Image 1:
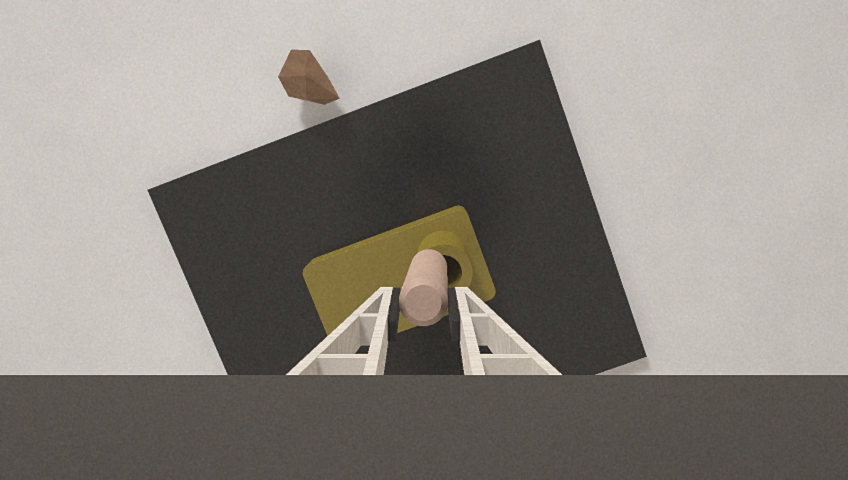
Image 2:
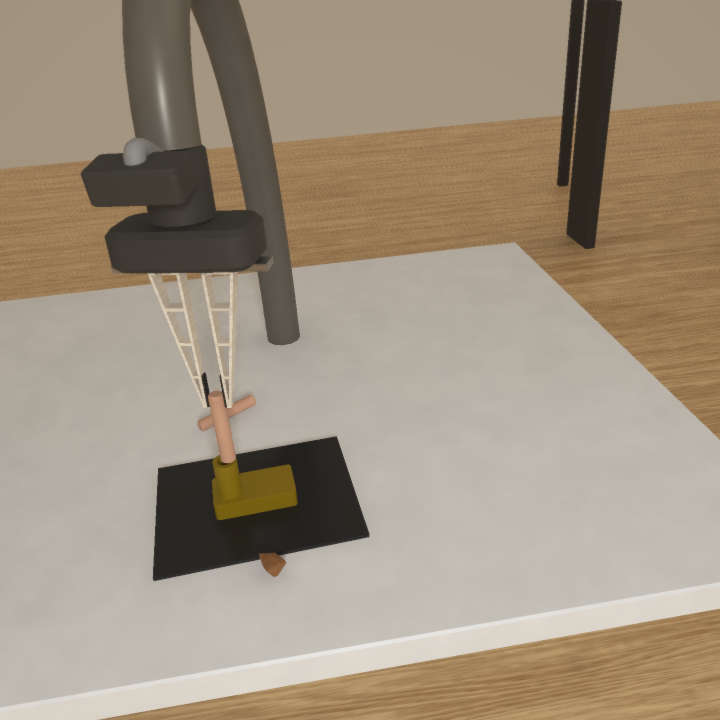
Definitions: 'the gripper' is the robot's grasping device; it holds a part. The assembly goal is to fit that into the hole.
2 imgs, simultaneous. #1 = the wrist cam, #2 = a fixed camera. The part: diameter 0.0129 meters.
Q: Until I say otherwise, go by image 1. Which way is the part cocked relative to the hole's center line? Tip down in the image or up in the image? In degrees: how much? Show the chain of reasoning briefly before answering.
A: Tip at [428, 266]
50 mm back along its center line: [425, 289]
If it were straight, that would be at [428, 300]
The difference has a component of 10.5 px up in the image
At about 3.38 px/mm, that's 10.5 / 3.38 = 3.1 mm
Its rear end leans asin(3.1 / 50) = 4° that way, so its tip points down in the image
So: 4 degrees down
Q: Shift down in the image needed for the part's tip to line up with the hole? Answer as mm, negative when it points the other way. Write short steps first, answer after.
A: Tip at [428, 266], hole at [443, 272]
Gap along the axis ≈ 3.6 mm
Pushed straight in, it lands at [428, 264]
Its miss has a component of 8.1 px up in the image
Scale that way ≈ 2.68 px/mm
Offset = 8.1 / 2.68 = 3.0 mm
So: 3.0
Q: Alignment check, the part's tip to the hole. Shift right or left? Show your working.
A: Tip at [428, 266], hole at [443, 272]
Gap along the axis ≈ 3.6 mm
Pushed straight in, it lands at [428, 264]
Its miss has a component of 15.0 px left
Scale that way ≈ 2.73 px/mm
Offset = 15.0 / 2.73 = 5.5 mm
So: Right
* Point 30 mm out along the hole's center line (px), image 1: [445, 291]
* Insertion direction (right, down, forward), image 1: [0.01, -0.16, 0.99]
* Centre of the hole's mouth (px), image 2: [224, 460]
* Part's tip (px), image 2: [228, 459]
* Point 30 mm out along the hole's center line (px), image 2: [218, 432]
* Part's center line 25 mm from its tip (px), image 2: [224, 437]
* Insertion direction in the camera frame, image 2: [0.06, 0.87, 0.49]
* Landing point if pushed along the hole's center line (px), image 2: [229, 462]
